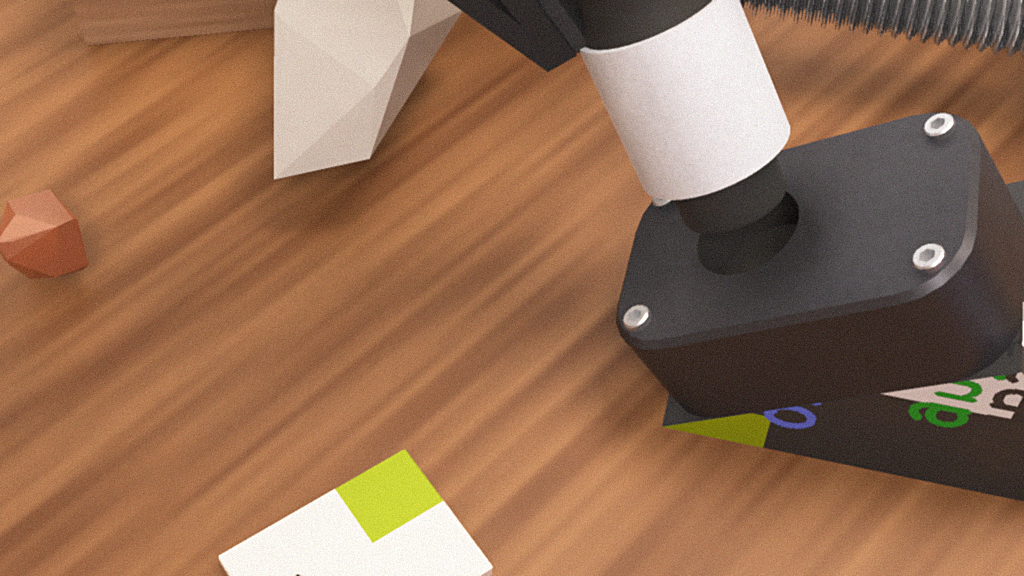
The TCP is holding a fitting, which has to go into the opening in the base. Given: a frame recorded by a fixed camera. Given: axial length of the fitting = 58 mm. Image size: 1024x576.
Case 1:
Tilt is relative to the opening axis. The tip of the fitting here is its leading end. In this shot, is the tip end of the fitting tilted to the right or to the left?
It's tilted to the left.

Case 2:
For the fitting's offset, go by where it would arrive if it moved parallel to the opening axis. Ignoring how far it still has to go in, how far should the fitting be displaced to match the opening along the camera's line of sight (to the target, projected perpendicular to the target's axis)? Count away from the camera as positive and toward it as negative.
-3.9 mm

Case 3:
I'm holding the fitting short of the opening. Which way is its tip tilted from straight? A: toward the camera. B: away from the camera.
A

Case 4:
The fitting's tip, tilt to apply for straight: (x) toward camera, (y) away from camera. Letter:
y
